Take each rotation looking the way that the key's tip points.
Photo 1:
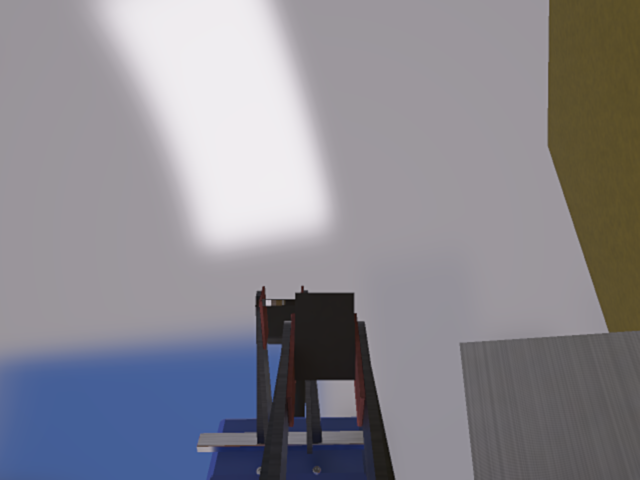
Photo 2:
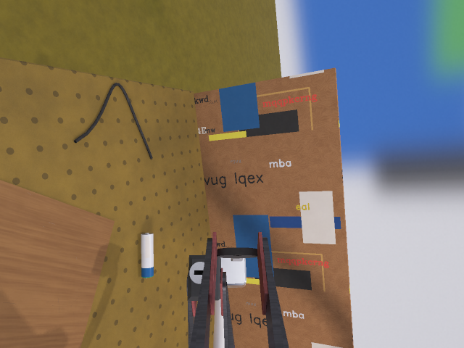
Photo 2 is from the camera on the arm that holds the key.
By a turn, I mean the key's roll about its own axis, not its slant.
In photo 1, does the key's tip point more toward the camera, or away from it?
toward

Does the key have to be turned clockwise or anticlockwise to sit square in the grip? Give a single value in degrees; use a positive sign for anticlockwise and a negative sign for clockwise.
0
